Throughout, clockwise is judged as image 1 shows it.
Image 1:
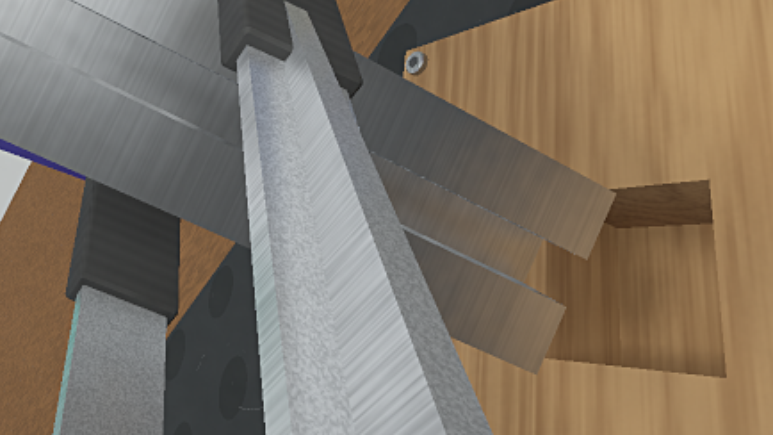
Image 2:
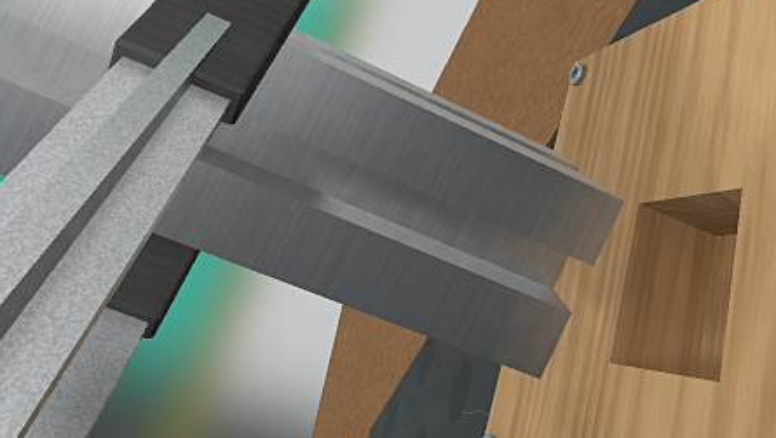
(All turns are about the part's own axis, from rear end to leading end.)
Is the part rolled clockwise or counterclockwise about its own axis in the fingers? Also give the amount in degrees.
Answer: counterclockwise, 31 deg

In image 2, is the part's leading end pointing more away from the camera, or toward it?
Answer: away

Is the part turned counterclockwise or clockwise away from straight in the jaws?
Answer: counterclockwise

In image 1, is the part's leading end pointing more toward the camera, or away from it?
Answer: away
